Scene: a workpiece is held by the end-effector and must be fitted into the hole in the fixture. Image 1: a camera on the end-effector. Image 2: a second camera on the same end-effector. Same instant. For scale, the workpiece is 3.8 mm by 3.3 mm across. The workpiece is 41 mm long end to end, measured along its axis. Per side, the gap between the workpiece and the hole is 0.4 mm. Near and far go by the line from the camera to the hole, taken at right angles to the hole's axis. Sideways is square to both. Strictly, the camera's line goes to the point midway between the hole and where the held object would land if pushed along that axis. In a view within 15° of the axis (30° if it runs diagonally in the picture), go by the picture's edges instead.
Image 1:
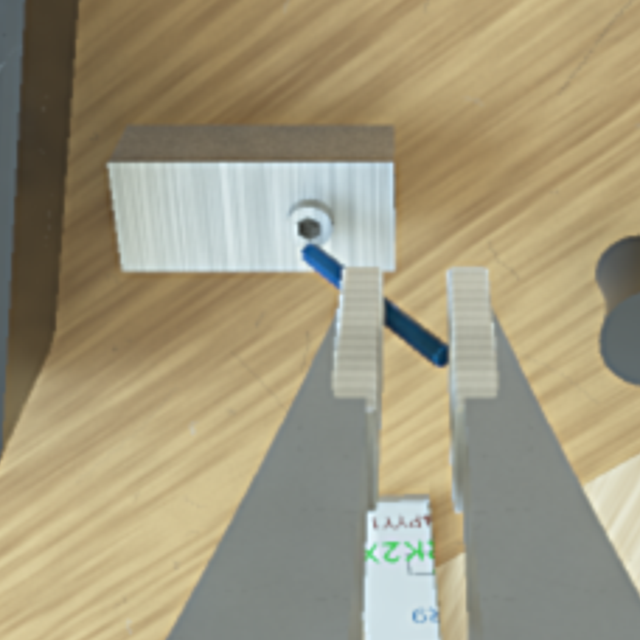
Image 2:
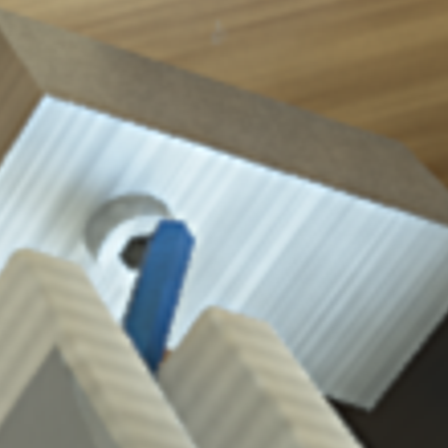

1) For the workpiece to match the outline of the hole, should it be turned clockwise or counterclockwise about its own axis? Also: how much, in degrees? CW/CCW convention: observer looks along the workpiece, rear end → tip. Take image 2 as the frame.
Can't tell exactly from this view: somewhere between 24° clockwise and 5° counterclockwise. A closer look or another angle would help.
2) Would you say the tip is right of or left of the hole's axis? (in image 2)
right
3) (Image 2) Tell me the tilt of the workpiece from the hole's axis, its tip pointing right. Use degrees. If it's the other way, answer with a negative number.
18
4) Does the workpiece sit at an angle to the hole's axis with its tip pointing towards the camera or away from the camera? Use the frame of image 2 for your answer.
away
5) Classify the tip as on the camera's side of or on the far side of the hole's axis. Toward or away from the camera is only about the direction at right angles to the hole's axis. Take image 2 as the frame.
camera's side
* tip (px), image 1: [309, 251]
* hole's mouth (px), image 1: [308, 228]
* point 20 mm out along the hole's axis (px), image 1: [299, 287]
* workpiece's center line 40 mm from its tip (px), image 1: [438, 353]
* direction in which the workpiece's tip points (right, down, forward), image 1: [-0.54, -0.40, 0.74]
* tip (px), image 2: [172, 236]
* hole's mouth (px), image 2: [143, 252]
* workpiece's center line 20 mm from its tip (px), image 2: [142, 335]
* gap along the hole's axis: 2.0 mm
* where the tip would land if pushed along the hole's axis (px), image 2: [163, 222]
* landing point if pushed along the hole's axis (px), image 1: [309, 246]
